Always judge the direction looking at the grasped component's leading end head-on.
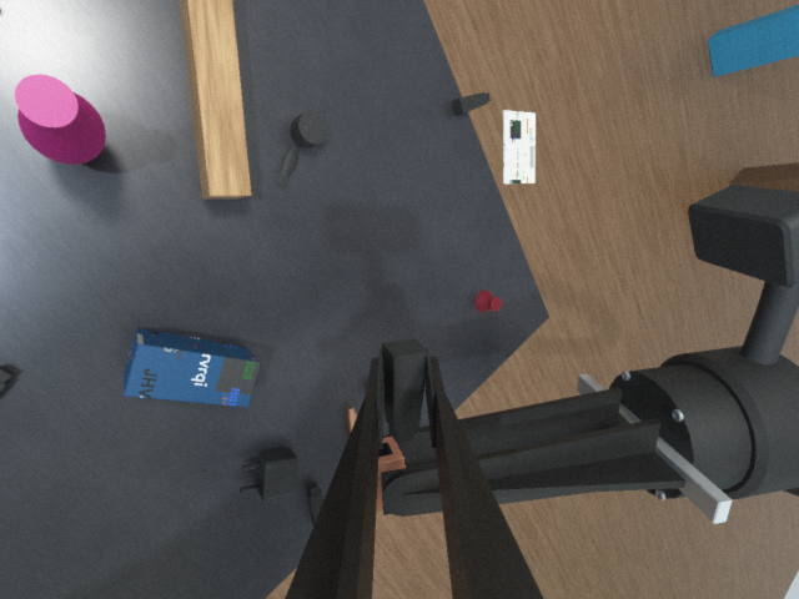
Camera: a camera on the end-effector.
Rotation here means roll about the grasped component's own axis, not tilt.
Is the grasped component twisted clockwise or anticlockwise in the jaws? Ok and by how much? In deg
22° clockwise
